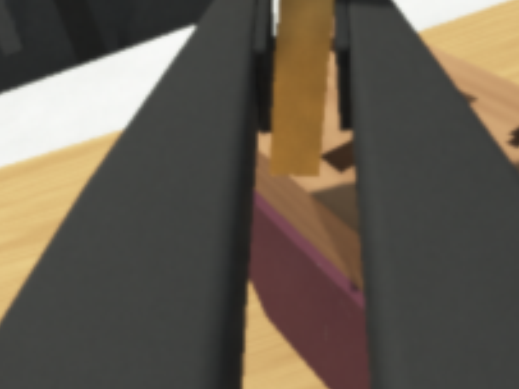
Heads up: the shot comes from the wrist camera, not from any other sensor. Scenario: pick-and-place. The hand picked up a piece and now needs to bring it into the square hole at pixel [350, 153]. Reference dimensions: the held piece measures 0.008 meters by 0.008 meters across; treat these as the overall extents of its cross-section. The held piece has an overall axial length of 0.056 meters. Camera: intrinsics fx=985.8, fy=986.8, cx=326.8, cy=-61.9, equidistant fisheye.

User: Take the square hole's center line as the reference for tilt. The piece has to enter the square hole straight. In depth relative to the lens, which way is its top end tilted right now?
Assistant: Toward the lens
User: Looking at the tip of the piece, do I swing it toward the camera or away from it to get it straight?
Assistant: Toward
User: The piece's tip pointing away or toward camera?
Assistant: away
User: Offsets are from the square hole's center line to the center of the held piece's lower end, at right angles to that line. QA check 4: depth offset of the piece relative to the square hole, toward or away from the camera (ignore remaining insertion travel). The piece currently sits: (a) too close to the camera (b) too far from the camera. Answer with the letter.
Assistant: a
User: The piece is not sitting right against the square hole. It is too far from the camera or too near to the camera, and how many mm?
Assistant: Too near to the camera, by 12 mm.
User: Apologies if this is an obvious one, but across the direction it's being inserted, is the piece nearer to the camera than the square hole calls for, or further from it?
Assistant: nearer
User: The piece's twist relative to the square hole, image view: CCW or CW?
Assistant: CW
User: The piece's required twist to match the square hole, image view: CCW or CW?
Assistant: CCW
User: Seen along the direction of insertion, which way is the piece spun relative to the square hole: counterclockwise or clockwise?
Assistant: It's spun clockwise.
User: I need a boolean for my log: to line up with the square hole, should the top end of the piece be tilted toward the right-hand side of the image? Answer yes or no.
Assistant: no
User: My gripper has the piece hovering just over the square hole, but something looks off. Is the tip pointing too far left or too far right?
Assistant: Too far left.
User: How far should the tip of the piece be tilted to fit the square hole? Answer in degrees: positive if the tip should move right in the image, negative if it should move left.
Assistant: +19°
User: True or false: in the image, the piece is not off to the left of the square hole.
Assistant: False
